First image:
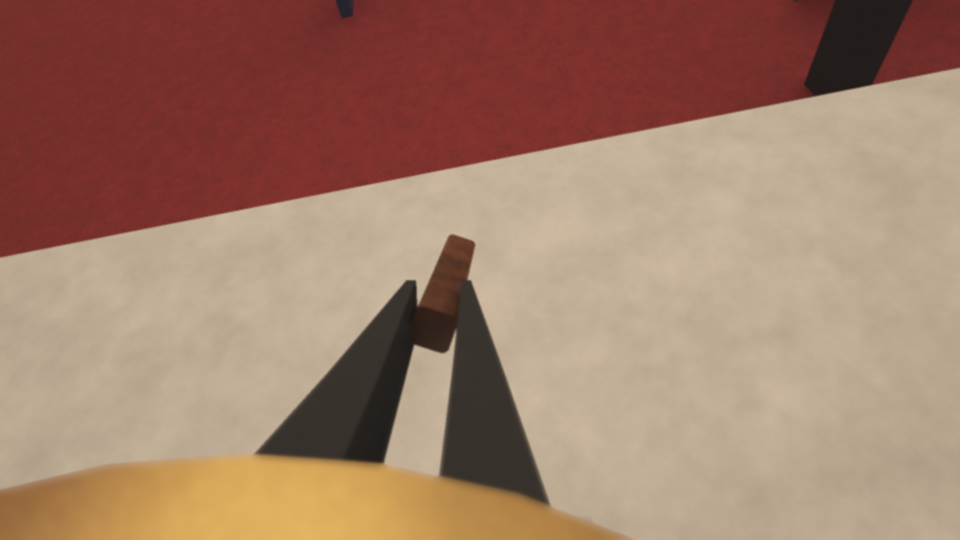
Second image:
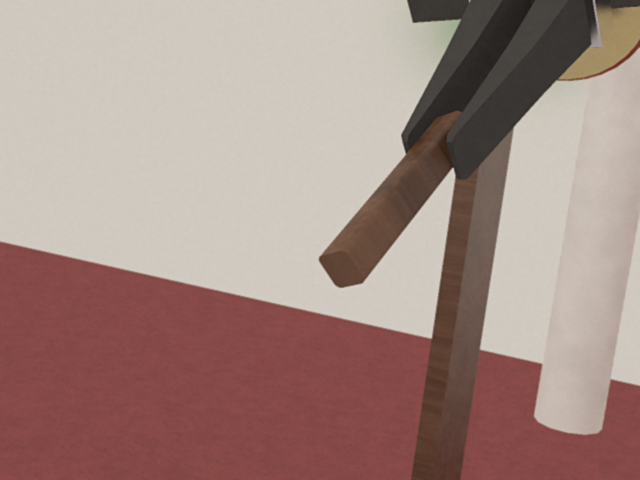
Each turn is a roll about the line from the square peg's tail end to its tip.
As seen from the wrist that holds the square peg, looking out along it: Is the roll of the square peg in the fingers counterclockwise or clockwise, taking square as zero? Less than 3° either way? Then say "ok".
clockwise
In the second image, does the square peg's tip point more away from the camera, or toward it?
toward
